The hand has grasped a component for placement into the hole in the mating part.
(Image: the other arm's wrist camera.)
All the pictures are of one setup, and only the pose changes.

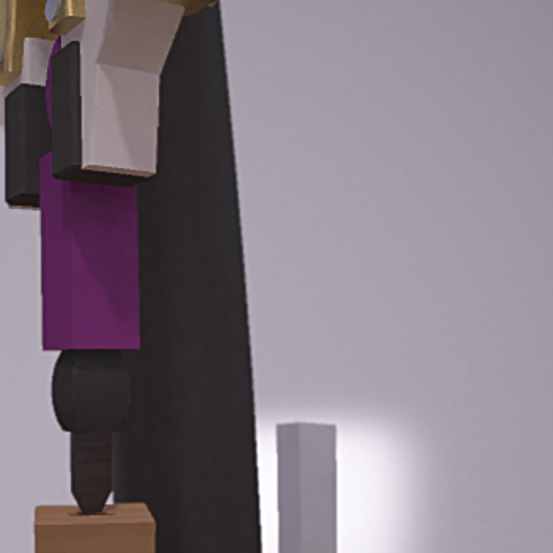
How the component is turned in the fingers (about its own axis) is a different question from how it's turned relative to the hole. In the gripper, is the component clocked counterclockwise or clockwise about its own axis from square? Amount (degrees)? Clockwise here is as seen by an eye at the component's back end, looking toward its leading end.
0 degrees
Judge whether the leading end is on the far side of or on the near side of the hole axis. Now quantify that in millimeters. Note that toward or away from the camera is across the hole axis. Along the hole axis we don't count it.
0.1 mm to the far side
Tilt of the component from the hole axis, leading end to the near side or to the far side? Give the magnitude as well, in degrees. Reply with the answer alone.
3 degrees to the near side
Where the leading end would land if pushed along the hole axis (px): (92, 513)

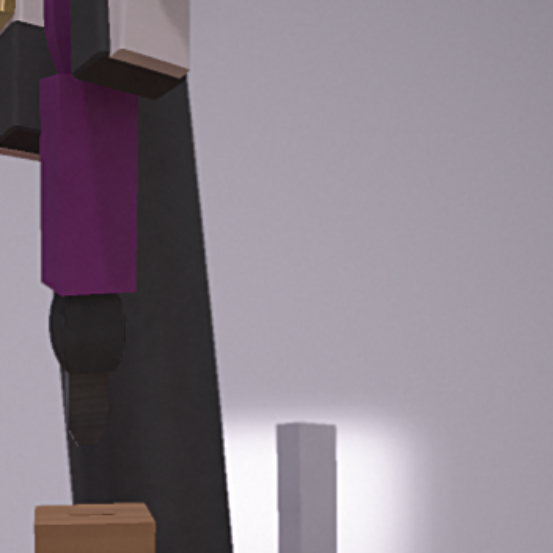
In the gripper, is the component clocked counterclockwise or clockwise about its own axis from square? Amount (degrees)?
16 degrees clockwise
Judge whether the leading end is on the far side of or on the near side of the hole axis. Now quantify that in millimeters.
3.9 mm to the far side
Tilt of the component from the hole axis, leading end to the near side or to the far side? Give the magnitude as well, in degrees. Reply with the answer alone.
14 degrees to the far side
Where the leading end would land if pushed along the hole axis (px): (87, 508)

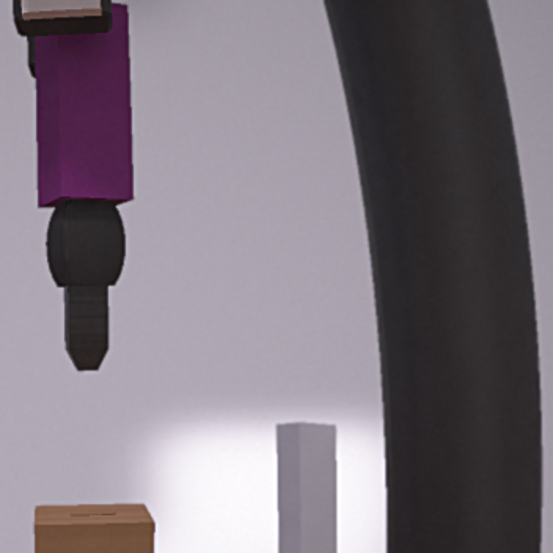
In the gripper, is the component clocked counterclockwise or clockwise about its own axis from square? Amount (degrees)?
22 degrees counterclockwise
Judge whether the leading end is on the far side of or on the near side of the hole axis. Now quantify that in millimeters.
1.8 mm to the near side
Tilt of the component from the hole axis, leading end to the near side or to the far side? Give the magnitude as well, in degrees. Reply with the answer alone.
1 degree to the far side
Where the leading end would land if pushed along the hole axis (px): (89, 516)

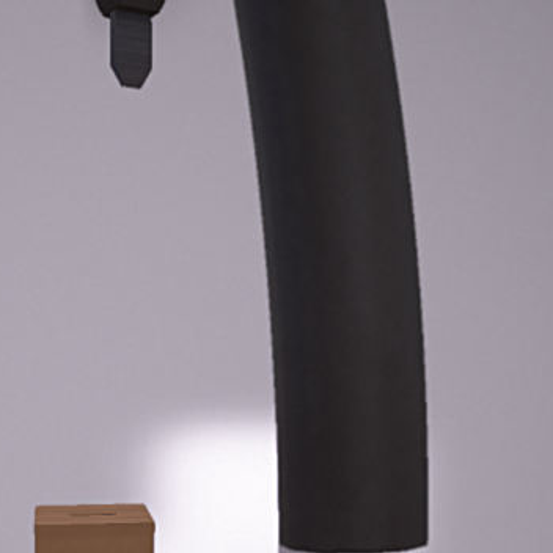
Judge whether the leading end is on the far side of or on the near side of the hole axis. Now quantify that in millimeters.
0.8 mm to the far side
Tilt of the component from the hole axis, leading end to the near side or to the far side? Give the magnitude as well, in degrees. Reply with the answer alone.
0 degrees
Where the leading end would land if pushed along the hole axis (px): (136, 512)

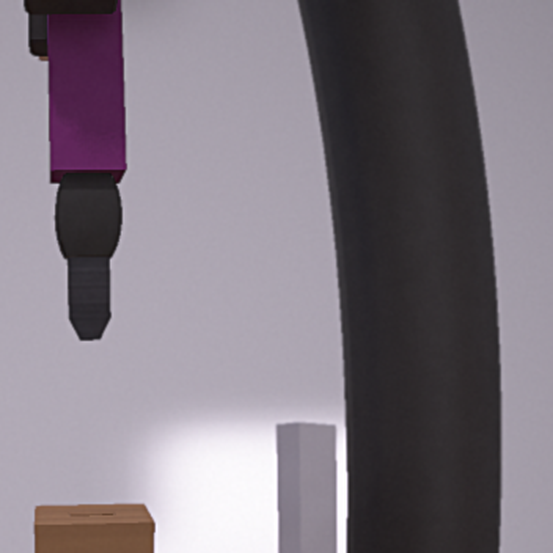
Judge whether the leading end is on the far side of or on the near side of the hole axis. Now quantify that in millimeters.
0.0 mm
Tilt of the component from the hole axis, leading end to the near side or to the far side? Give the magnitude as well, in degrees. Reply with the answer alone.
0 degrees
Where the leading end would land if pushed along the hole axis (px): (91, 513)
